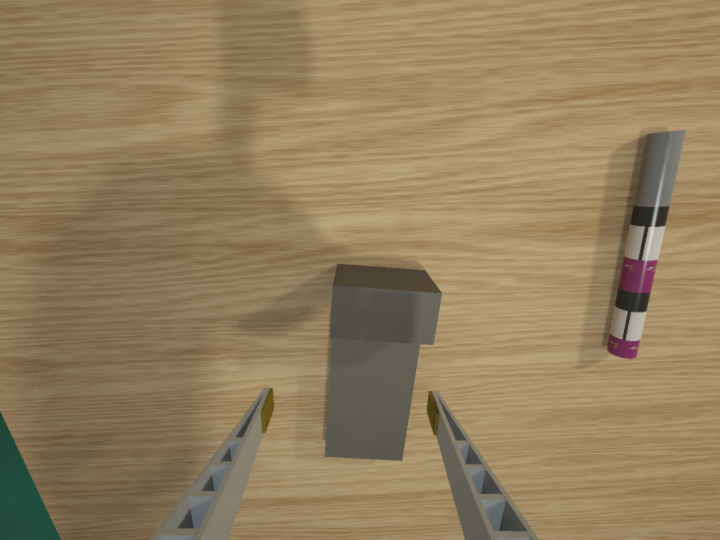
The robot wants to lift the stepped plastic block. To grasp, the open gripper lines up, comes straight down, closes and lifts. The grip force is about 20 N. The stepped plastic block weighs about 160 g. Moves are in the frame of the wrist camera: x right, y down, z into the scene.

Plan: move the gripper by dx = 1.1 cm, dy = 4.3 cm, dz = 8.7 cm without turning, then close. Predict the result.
It's held firmly, and lifts cleanly.

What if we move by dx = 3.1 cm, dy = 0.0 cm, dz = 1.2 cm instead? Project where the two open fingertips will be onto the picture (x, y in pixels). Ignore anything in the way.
[344, 387] and [485, 389]

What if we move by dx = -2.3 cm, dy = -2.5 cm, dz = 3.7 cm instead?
[251, 326] and [373, 329]

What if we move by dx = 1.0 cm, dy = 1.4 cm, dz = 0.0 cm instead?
[296, 428] and [449, 430]

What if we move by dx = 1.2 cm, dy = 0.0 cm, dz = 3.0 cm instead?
[311, 375] and [437, 377]

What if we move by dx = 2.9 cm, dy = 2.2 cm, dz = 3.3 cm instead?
[343, 413] and [467, 415]

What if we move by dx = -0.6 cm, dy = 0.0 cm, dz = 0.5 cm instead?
[263, 393] and [411, 396]

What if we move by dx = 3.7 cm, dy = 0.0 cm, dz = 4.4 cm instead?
[357, 367] and [473, 369]

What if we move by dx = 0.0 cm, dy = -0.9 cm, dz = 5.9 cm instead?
[299, 345] and [407, 347]
